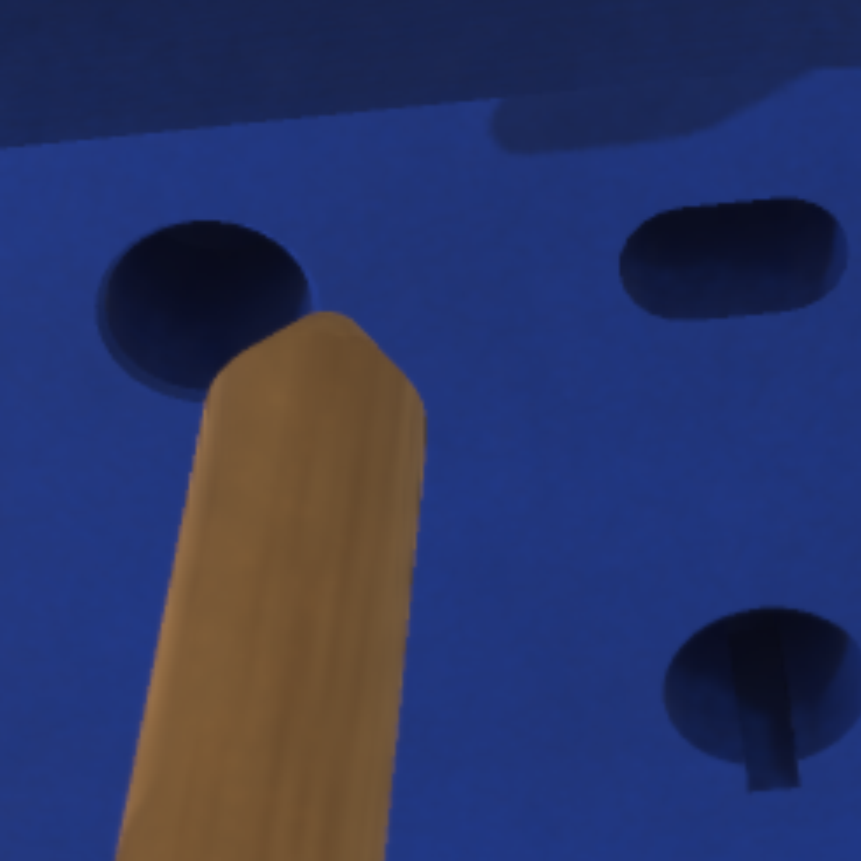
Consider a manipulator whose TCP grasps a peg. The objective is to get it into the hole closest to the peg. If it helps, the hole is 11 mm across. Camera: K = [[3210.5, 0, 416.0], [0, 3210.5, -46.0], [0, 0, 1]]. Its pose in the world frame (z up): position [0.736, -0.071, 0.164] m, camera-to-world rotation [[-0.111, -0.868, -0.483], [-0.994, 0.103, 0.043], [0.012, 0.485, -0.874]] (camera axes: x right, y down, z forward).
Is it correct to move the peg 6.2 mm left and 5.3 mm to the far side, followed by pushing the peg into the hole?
Not yet. Swing the peg's back end 4° right and 2° to the near side, pivoting on its leading end. Then make that move, and push it straight in.
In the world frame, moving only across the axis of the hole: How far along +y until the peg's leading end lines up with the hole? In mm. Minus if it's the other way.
7.0
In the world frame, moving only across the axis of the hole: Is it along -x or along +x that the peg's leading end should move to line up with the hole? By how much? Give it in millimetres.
-x, 4.1 mm
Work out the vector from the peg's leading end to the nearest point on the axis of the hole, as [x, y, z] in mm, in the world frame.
[-4.1, 7.0, 0.0]
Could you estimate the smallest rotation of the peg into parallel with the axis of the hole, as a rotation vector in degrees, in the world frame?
[5, 1, 0]
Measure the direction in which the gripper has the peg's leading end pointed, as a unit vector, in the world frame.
[0.02, -0.08, -1.00]
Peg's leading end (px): (327, 341)
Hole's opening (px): (208, 312)
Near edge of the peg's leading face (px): (329, 311)
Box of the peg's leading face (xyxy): [290, 311, 364, 370]
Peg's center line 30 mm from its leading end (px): (261, 785)
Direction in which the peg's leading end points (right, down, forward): [0.07, -0.51, 0.86]
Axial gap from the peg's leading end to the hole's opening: 9.4 mm
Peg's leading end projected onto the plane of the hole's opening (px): (330, 234)
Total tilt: 5°
